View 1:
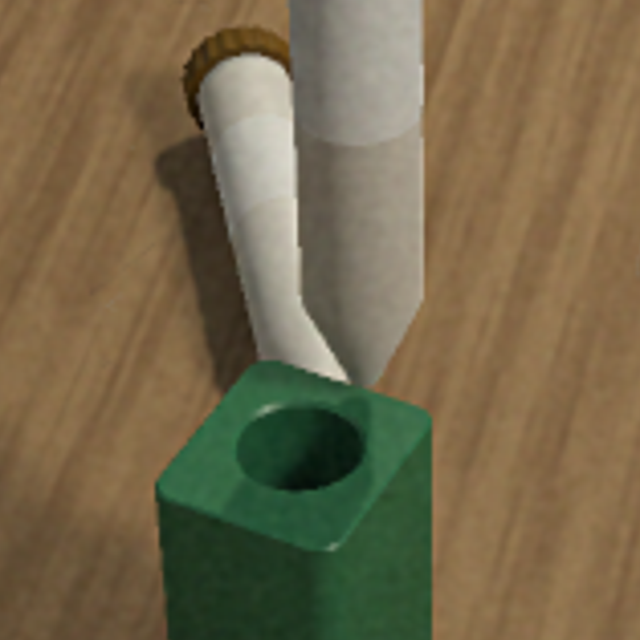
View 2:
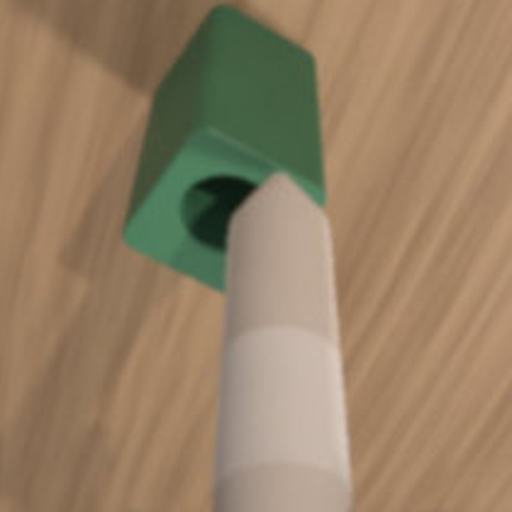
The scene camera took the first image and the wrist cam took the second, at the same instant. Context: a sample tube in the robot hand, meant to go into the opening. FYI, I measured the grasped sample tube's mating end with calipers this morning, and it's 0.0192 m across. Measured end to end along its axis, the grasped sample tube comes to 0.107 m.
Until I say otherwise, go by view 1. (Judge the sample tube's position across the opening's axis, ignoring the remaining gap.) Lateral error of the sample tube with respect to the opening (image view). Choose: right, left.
Right
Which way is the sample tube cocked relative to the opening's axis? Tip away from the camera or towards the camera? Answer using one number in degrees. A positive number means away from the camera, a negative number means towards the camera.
0
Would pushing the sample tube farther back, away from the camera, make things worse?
Yes
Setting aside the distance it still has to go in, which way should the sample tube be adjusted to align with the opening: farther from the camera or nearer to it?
Nearer
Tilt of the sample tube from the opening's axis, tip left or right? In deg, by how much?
0 degrees
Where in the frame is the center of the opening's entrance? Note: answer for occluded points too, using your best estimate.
(298, 444)
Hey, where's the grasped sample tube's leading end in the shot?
(364, 378)
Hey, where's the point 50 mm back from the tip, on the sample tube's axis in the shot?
(358, 122)
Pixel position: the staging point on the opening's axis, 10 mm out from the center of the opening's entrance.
(296, 397)
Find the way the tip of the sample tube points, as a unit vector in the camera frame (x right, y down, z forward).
[0.05, 0.66, 0.75]
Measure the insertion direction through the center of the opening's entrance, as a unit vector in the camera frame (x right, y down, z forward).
[0.05, 0.66, 0.75]
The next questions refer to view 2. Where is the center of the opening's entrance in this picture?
(225, 215)
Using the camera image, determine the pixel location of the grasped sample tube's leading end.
(279, 182)
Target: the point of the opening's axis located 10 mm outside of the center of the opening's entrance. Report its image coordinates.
(223, 244)
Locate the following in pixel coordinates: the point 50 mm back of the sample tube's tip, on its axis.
(280, 355)
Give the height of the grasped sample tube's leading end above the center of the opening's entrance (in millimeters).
3.2 mm
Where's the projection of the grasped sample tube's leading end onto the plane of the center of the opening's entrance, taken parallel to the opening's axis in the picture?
(279, 173)
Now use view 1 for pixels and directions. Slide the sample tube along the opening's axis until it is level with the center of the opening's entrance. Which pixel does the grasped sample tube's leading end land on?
(364, 393)
